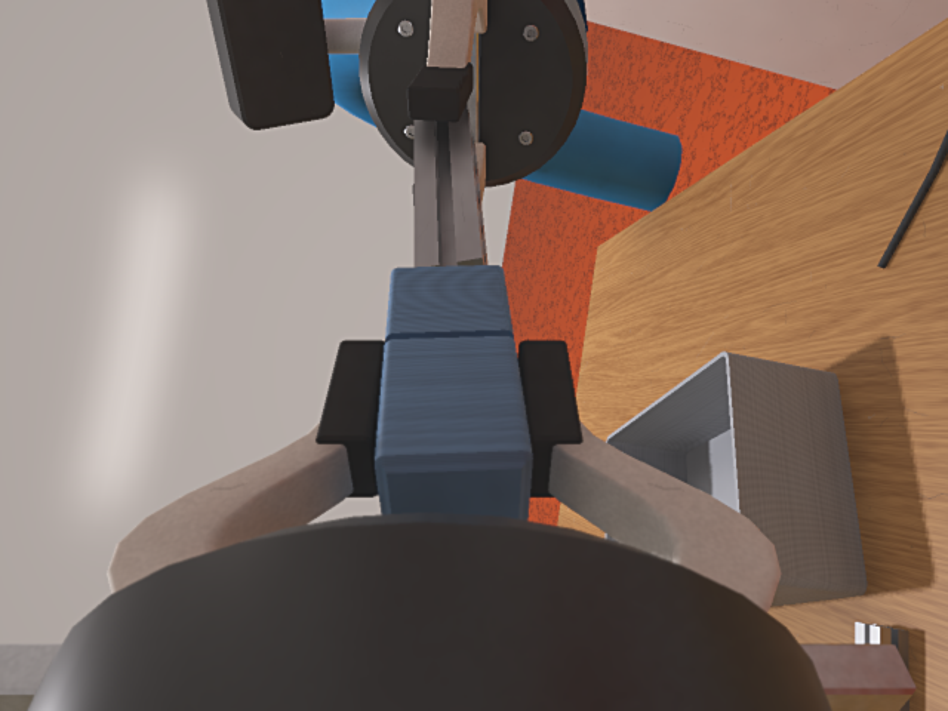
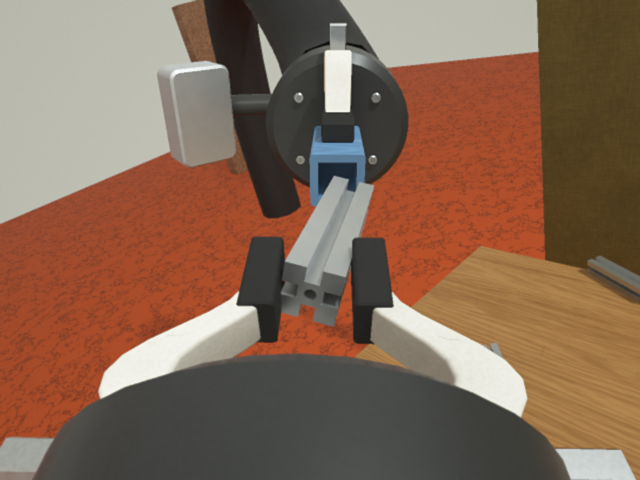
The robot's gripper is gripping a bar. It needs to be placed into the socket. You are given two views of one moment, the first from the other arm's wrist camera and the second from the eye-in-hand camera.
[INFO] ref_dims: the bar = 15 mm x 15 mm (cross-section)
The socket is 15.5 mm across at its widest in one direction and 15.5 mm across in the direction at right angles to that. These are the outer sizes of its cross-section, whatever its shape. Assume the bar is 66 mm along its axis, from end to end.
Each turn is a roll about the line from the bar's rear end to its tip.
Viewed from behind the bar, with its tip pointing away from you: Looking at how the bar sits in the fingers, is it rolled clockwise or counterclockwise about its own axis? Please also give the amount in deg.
10° clockwise
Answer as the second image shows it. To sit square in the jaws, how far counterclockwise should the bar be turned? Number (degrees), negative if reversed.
+10
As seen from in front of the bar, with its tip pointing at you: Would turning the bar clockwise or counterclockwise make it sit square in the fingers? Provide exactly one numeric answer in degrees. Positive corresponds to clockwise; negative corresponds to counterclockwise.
+10
